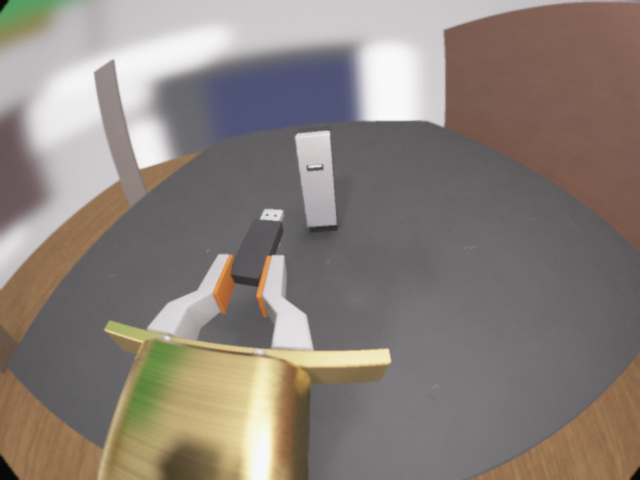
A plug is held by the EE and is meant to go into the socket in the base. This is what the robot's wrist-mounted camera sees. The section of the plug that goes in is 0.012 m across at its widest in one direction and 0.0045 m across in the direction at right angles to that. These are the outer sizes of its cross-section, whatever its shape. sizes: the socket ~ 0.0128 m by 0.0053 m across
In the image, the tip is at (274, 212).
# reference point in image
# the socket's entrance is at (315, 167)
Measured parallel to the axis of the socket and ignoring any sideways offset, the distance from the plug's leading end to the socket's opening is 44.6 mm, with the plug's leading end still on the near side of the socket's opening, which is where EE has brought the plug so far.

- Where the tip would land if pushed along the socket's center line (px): (284, 184)

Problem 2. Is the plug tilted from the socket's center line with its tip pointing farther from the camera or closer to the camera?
Closer

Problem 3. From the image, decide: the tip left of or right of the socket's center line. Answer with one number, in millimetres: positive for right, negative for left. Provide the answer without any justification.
-19.1

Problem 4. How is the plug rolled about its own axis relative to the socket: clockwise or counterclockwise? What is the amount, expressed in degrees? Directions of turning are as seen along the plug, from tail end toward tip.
Clockwise, 5°

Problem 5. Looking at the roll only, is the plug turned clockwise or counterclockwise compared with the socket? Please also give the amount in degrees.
Clockwise, 5°
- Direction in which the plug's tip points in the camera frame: [0.13, -0.69, 0.71]

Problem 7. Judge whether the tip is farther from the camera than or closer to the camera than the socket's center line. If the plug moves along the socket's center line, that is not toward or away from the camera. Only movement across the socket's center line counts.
Farther

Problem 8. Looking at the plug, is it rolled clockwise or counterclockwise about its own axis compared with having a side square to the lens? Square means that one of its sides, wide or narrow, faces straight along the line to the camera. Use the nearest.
Counterclockwise

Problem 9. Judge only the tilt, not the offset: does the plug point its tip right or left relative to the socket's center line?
Right
